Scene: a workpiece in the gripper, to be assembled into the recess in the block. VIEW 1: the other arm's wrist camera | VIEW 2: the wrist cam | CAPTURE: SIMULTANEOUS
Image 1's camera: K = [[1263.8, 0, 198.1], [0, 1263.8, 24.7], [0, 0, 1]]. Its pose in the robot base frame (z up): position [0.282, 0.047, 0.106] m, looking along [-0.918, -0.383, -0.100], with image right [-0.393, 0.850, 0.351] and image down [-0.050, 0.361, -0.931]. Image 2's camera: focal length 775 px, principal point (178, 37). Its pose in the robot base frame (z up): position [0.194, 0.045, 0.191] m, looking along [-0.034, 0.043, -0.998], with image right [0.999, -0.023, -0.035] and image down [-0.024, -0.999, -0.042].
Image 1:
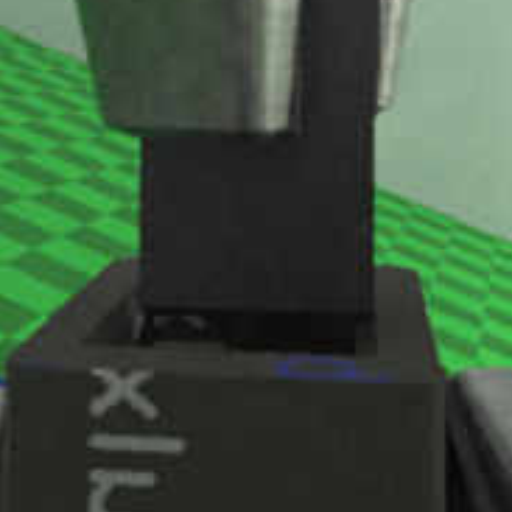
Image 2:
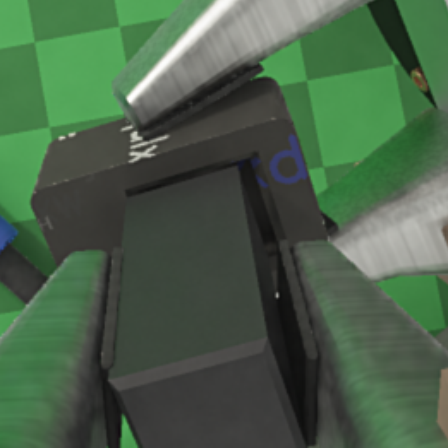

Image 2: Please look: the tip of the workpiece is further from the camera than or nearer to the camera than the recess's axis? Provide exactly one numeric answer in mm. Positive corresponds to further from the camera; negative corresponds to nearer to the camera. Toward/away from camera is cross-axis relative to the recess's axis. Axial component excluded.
-1
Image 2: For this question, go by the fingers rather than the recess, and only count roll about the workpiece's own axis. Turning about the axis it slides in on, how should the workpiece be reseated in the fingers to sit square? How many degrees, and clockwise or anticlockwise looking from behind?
16 degrees clockwise
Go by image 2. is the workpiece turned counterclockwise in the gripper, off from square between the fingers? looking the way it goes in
yes
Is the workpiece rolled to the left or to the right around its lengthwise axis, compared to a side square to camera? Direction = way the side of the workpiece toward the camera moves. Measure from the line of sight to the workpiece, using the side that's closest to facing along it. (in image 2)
Left
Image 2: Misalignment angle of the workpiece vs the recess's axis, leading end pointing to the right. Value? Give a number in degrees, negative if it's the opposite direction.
0
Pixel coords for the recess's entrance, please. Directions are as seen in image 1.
(240, 317)
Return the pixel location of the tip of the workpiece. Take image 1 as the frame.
(263, 297)
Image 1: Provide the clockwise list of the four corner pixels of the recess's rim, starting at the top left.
(146, 290), (355, 298), (355, 350), (104, 340)
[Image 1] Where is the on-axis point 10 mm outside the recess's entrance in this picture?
(241, 181)
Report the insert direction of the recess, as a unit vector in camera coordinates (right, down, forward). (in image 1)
[-0.01, 1.00, -0.01]
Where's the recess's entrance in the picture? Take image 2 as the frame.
(211, 228)
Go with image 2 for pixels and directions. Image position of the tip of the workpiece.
(198, 226)
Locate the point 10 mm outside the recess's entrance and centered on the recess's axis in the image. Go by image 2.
(215, 269)
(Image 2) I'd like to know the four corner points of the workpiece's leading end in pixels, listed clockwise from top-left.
(134, 198), (232, 169), (261, 253), (166, 280)
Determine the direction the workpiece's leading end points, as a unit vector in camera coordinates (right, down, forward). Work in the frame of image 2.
[-0.01, -0.32, 0.95]
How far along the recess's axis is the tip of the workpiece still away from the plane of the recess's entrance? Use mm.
1 mm
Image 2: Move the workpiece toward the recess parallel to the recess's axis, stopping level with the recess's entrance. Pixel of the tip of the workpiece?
(198, 221)
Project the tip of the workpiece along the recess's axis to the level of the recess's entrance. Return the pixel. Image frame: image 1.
(263, 314)
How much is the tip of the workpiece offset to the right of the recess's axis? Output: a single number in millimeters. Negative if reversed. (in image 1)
2
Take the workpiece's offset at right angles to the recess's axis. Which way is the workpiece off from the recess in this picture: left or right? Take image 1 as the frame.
right
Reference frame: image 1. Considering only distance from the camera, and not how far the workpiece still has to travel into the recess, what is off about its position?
It is too far from the camera
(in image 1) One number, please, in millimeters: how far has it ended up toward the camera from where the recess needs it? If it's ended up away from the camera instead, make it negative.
-1 mm
